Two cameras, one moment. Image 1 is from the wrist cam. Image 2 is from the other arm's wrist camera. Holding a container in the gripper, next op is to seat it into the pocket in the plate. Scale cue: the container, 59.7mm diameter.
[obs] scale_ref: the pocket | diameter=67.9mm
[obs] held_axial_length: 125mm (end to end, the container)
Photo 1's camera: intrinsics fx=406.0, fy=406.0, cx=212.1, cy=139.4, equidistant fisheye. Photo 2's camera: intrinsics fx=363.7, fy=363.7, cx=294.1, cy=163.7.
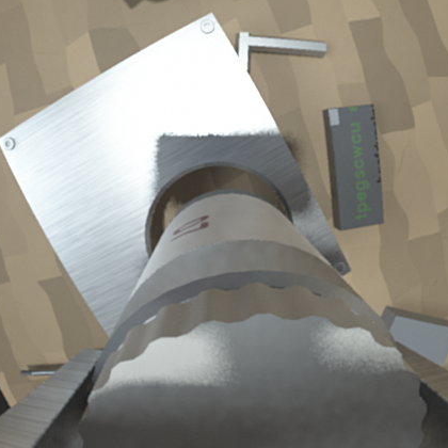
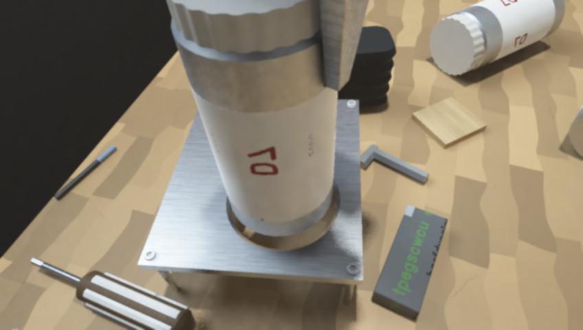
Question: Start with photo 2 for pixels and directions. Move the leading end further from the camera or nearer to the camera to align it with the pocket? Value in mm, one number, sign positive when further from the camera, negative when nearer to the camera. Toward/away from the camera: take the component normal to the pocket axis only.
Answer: 6.0
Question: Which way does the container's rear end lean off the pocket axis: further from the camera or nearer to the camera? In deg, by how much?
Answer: 0 degrees
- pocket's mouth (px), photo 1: (219, 237)
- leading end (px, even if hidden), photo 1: (228, 255)
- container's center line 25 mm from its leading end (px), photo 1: (231, 273)
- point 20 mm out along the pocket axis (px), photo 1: (220, 248)
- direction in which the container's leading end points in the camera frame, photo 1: [0.00, 0.00, 1.00]
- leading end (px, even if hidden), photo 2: (281, 192)
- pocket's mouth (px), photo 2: (282, 198)
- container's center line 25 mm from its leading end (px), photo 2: (277, 165)
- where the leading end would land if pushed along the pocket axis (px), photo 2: (283, 206)
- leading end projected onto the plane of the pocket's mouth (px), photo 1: (227, 246)
